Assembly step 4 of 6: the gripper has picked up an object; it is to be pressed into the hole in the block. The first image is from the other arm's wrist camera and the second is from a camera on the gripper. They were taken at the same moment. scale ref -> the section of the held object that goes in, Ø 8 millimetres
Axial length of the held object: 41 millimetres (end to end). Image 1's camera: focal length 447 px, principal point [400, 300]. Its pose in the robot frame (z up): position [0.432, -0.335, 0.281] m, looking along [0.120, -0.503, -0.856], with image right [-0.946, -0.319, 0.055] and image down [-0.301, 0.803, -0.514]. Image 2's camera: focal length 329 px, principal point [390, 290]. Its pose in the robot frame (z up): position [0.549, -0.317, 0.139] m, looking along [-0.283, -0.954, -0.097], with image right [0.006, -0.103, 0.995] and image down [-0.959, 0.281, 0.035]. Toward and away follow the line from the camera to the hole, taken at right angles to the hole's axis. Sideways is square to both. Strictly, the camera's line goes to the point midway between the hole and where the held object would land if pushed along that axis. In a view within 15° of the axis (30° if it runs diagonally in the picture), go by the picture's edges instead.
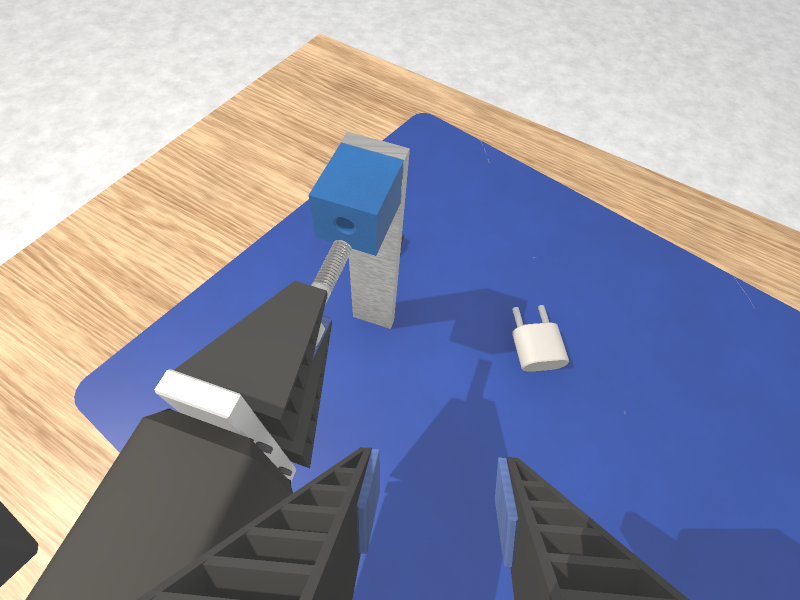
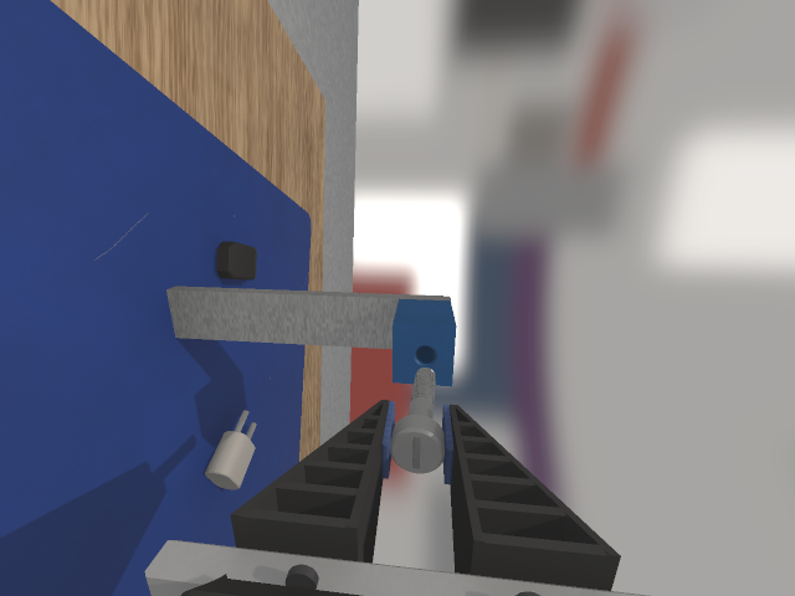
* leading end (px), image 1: [343, 245]
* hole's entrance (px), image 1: [344, 225]
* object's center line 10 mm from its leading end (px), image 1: [332, 266]
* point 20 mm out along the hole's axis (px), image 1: [324, 263]
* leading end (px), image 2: [425, 375]
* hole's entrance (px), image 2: [425, 355]
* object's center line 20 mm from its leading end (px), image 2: [422, 406]
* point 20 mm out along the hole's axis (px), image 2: [425, 382]
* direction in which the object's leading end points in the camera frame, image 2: [0.16, -0.27, 0.95]
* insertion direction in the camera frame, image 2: [0.10, -0.28, 0.95]
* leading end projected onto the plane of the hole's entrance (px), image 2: [425, 363]
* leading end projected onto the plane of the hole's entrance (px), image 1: [352, 227]
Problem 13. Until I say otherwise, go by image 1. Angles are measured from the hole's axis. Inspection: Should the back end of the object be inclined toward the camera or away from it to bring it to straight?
The back end should be inclined 3° toward the camera.
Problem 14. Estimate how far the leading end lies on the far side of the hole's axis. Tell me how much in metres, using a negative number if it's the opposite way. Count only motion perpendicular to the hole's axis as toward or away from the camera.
-0.0015
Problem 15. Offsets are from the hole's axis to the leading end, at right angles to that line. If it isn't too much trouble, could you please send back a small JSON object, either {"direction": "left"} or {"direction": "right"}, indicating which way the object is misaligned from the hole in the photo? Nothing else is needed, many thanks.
{"direction": "right"}
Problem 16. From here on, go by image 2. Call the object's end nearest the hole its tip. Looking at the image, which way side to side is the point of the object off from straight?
Right
